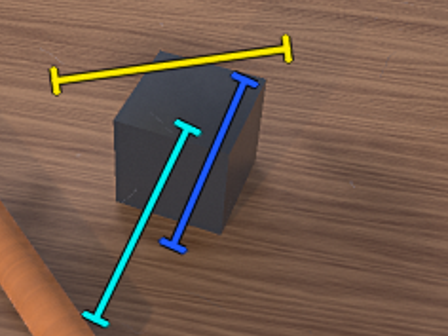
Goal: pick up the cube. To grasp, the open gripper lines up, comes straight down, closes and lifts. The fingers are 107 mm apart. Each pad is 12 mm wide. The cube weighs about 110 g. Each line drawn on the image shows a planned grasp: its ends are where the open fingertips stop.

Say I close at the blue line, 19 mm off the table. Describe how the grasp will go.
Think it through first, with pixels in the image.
Open fingertips: [172, 245] and [244, 80]
Way in: clear.
The fingers overlap it by 30 mm from their tips.
Width at the pads: 48 mm
Once gripped, the pads press on it head-on.
Weight: about 110 g
Center of mass: [190, 141], 10 mm horizontally from the middle of where it's gripped
The pads can hold that.
Answer: It's held firmly, and lifts cleanly.
